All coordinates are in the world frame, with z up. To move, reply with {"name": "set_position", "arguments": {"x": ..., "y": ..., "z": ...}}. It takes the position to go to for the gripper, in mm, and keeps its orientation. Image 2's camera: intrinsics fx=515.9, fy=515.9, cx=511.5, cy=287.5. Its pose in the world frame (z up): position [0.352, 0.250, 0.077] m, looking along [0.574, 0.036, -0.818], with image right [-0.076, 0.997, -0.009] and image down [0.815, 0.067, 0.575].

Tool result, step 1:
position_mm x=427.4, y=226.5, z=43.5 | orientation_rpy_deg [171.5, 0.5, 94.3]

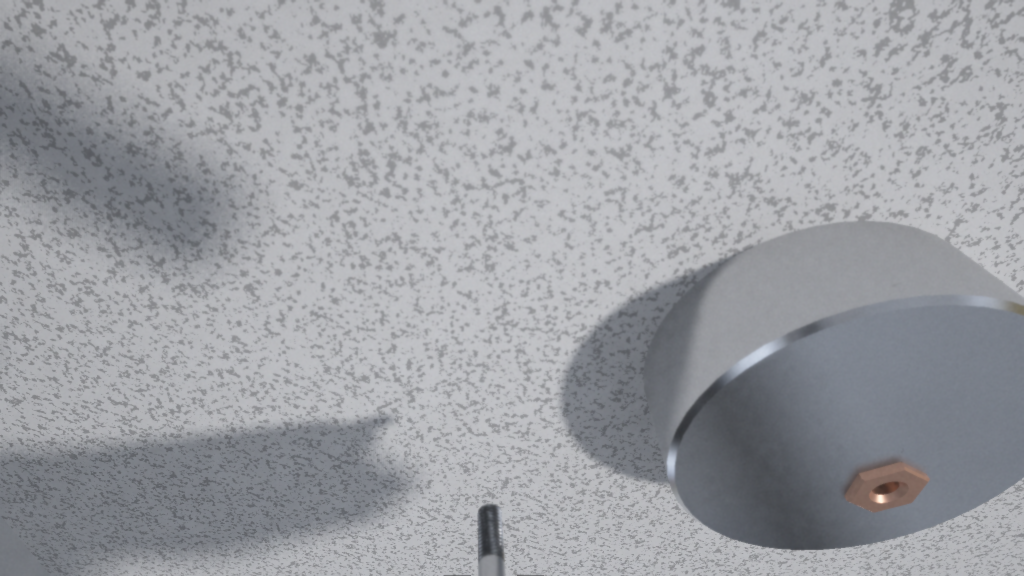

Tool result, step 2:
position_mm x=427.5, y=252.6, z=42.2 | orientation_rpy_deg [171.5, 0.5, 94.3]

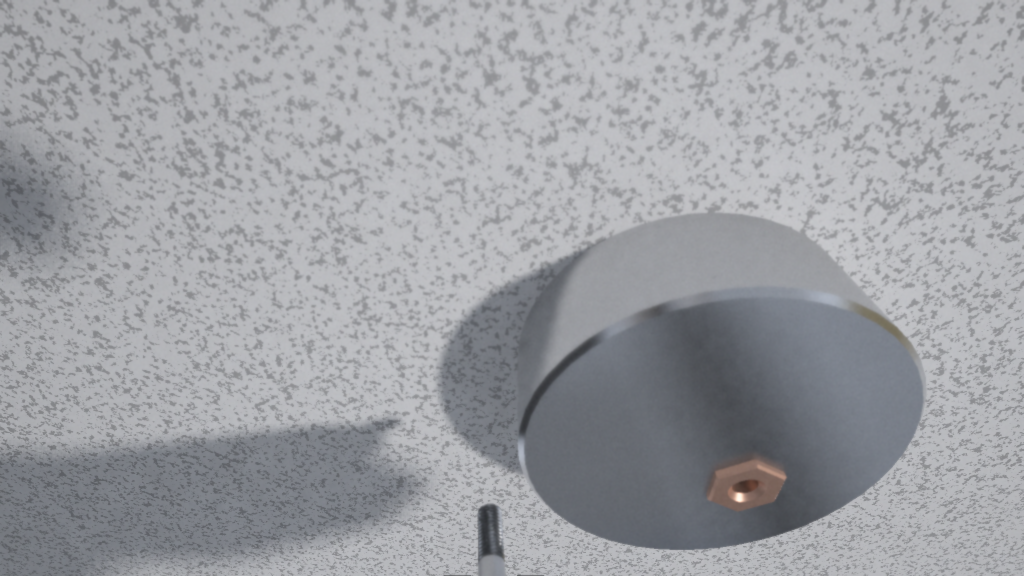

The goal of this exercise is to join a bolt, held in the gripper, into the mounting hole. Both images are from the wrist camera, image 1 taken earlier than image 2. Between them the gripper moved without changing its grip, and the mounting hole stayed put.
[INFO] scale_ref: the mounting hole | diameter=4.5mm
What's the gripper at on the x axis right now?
427.5

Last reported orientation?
[171.5, 0.5, 94.3]

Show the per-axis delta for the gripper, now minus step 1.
x=0.1, y=26.1, z=-1.3

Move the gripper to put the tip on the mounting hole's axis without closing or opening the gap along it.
{"name": "set_position", "arguments": {"x": 426.7, "y": 296.9, "z": 42.2}}
